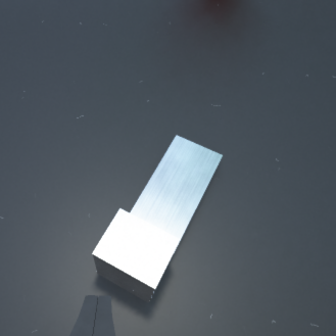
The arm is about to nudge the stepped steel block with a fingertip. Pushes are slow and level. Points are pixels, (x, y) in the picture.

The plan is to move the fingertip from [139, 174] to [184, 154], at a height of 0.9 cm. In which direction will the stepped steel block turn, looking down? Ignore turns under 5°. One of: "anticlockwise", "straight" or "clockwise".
clockwise
